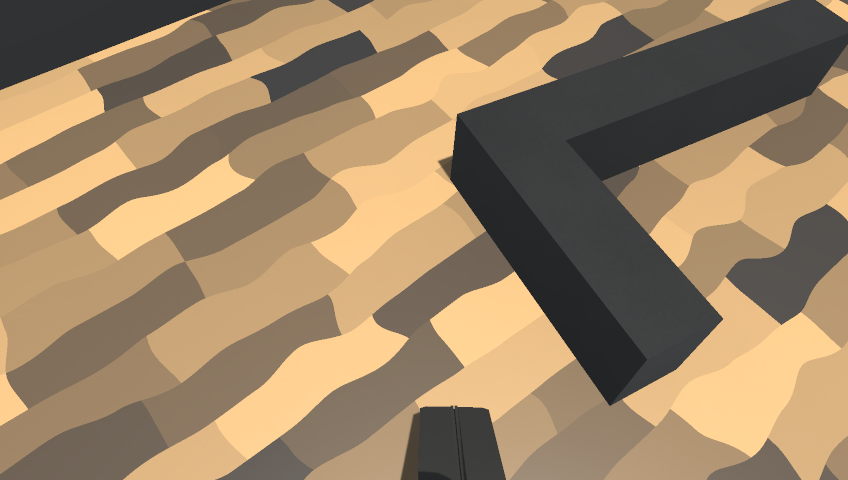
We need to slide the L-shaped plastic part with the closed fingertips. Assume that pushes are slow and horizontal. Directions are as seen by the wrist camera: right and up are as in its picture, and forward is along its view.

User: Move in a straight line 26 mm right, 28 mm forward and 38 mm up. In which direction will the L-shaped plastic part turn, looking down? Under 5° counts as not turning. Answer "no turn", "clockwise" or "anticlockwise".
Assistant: no turn
